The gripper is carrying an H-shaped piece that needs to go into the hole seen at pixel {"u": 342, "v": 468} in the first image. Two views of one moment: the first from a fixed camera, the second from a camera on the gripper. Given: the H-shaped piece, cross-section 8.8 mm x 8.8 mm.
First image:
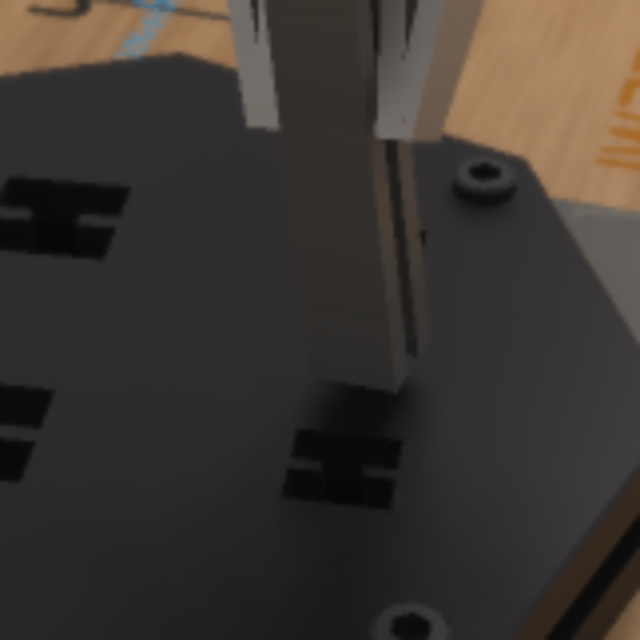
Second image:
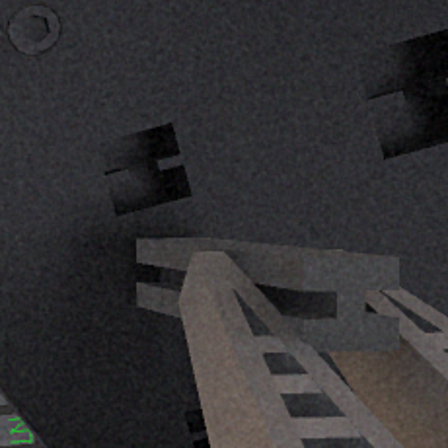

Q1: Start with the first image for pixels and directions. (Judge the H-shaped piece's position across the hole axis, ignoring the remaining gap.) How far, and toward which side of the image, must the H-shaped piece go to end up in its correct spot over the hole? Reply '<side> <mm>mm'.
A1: left 2.6mm
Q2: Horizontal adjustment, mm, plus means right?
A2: -2.6 mm
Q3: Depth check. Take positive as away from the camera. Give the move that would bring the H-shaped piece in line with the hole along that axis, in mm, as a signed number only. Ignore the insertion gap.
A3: -13.2
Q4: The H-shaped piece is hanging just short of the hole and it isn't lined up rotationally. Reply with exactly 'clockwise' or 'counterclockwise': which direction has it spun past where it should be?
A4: clockwise
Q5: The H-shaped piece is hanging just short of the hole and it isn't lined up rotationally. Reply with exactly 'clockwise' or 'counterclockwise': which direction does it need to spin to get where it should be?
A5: counterclockwise
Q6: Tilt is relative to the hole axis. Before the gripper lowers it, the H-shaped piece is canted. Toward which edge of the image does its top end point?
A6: Left
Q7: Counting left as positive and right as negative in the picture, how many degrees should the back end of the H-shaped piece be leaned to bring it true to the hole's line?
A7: -5°
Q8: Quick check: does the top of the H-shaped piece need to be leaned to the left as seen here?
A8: No.
